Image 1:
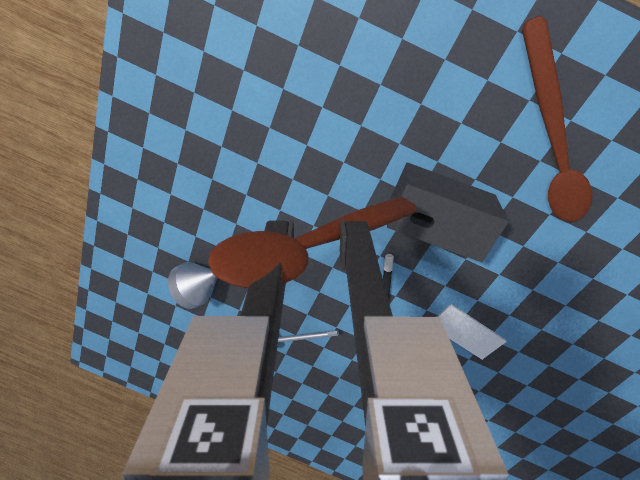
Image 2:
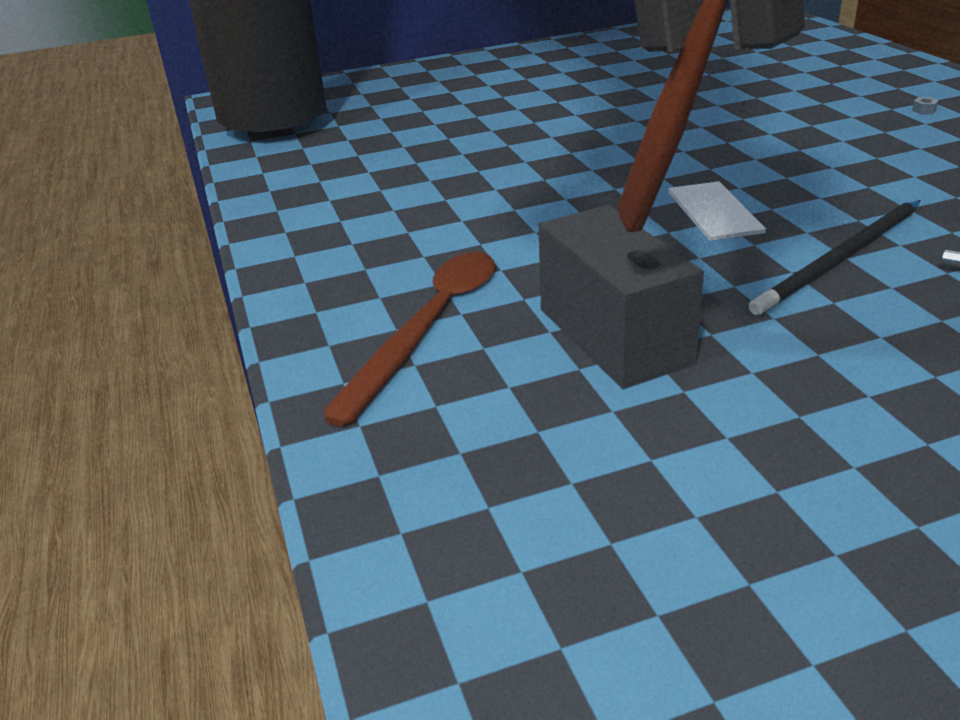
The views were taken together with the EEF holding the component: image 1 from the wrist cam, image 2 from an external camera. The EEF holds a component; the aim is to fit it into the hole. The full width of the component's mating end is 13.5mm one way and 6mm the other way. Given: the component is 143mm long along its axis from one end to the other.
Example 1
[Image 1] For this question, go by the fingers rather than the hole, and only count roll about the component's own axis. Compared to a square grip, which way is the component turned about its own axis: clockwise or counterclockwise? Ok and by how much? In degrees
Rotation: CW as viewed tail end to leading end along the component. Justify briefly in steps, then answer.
Across its leading end, its midline runs from (403, 200) to (414, 207)
Square in the fingers, that would run from (402, 203) to (415, 204)
So it's rolled about 26° clockwise
Final answer: 26 degrees clockwise
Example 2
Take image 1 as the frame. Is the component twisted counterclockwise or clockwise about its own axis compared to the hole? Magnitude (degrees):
3 degrees clockwise
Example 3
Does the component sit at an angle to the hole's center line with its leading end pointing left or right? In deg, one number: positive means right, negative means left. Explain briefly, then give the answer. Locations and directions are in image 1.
Leading end at (409, 204)
50 mm back along its center line: (366, 219)
If it were straight, that would be at (410, 247)
The difference has a component of 42.1 px left
At about 2.09 px/mm, that's 42.1 / 2.09 = 20.1 mm
Its tail end leans asin(20.1 / 50) = 24° that way, so its leading end points right
Final answer: 24
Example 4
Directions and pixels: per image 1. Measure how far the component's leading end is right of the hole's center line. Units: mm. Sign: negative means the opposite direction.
-7.2
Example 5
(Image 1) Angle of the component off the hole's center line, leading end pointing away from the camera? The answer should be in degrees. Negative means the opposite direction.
17
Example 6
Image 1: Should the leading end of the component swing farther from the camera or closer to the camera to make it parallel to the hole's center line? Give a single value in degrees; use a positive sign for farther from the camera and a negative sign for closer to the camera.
-17
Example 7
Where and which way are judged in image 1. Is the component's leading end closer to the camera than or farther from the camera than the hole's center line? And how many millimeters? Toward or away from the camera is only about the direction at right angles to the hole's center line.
25.7 mm closer
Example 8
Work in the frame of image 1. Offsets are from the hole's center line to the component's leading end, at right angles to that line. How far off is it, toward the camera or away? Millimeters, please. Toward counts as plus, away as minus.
+25.7 mm
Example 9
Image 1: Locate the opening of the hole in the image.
(422, 220)
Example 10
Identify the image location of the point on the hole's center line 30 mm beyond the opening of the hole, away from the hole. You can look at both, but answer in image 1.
(424, 242)
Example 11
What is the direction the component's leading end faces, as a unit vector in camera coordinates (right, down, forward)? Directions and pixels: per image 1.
[0.59, -0.20, 0.78]
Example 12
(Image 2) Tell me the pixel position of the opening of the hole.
(643, 259)
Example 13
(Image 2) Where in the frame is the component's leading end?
(627, 223)
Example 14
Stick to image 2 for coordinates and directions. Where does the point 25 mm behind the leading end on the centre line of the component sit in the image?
(646, 177)
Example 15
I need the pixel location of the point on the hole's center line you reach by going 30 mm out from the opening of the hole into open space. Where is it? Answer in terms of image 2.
(646, 188)
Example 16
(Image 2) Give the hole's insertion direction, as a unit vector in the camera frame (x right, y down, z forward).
[0.06, 0.82, 0.57]
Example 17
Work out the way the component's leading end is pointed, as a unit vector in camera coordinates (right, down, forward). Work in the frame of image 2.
[-0.09, 0.46, 0.88]
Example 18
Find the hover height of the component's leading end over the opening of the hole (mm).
28.3
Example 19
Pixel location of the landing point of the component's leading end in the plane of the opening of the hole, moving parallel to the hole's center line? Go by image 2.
(625, 292)
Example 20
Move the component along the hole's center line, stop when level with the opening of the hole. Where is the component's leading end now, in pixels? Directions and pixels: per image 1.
(408, 185)
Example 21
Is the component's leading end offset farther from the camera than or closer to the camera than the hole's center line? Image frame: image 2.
Closer
